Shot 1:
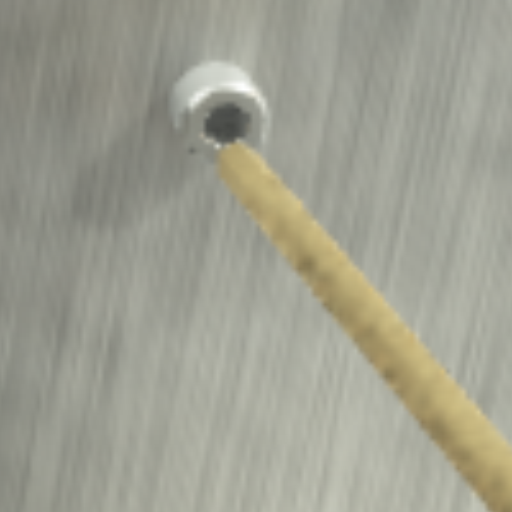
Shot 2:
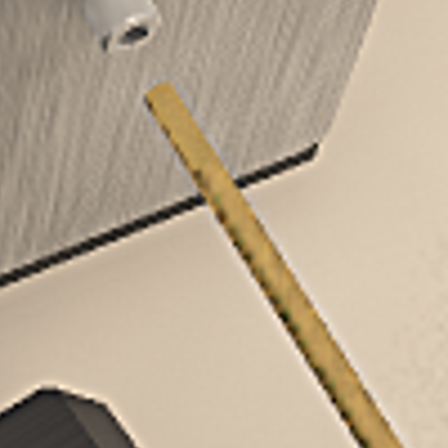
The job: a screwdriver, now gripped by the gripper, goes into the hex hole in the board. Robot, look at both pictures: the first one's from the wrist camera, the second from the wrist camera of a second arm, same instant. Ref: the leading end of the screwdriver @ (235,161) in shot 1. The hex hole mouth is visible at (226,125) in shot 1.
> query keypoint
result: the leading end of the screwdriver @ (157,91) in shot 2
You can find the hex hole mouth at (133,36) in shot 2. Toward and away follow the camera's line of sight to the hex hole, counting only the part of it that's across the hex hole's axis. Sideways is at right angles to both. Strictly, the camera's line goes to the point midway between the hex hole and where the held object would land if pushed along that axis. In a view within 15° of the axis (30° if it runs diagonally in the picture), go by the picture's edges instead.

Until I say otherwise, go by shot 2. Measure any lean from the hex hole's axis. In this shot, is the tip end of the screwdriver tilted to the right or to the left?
It's tilted to the left.
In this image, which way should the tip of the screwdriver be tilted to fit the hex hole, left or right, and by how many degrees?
Right, 2 degrees
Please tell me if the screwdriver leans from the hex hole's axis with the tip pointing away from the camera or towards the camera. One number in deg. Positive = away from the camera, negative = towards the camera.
5
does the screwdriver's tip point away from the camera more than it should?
yes
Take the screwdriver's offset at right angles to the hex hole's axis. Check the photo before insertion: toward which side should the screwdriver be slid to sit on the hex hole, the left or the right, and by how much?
The right, 1 mm
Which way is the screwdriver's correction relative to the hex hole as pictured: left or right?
Right
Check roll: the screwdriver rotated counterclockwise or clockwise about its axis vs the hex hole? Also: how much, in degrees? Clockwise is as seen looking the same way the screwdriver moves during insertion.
Hard to tell from this view: probably between 13 deg clockwise and 18 deg counterclockwise. A closer look or another angle would help.
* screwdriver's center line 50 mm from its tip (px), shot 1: (419,381)
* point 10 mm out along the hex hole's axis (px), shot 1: (254,173)
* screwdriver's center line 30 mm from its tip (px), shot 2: (313,338)
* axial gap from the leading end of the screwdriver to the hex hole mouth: 6 mm
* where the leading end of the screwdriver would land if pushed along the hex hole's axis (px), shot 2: (127,41)
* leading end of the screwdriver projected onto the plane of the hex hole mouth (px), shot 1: (217,131)
